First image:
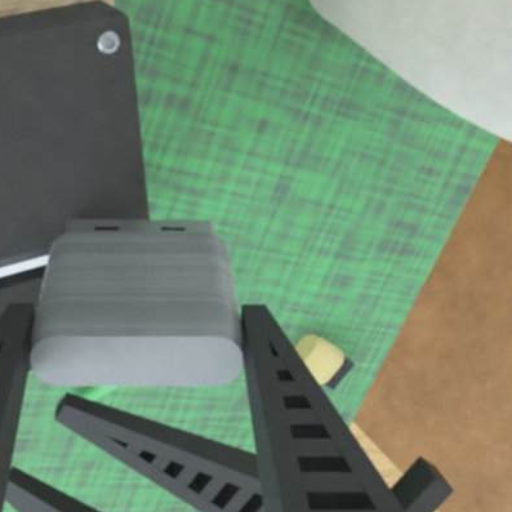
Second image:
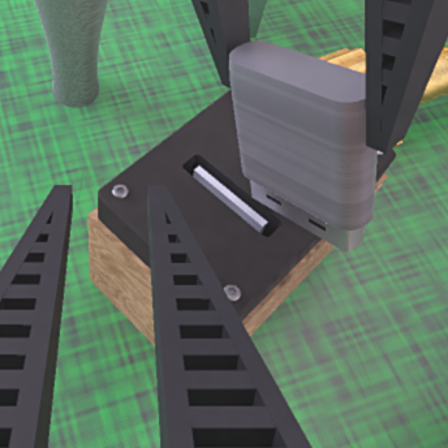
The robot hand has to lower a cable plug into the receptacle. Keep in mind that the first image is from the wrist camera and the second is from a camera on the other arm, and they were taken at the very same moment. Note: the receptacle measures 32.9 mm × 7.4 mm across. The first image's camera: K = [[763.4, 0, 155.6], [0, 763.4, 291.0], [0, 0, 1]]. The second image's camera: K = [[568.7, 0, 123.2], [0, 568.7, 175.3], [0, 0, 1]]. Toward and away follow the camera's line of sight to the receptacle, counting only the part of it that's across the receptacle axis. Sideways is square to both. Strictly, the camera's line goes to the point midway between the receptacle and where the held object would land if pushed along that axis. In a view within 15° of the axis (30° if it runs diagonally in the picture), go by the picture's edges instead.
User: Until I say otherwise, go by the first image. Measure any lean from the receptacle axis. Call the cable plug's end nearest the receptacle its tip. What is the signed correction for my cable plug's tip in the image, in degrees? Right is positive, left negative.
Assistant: -20°

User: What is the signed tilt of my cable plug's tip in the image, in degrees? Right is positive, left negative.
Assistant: 20°

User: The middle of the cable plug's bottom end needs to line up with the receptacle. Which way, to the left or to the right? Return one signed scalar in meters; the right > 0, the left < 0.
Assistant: -0.0204

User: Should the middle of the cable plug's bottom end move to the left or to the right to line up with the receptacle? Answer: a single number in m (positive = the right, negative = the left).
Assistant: -0.0204

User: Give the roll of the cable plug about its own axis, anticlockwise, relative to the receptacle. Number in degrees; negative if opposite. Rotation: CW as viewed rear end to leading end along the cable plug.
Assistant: -5

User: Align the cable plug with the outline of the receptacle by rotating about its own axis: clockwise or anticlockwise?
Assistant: anticlockwise
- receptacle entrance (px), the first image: [48, 261]
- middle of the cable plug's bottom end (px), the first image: [140, 233]
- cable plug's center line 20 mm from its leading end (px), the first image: [138, 281]
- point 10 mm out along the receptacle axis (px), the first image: [61, 281]
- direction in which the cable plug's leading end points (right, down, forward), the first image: [0.00, -0.55, 0.83]
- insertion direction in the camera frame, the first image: [-0.38, -0.48, 0.79]
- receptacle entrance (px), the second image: [230, 193]
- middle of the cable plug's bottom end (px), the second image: [304, 216]
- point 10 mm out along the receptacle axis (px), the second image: [237, 174]
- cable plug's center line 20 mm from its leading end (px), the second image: [301, 159]
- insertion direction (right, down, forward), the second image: [-0.04, 0.56, 0.83]
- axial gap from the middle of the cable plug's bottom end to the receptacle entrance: 0.0073 m
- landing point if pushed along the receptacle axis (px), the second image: [296, 229]
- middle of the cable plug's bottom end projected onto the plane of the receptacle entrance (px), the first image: [128, 220]
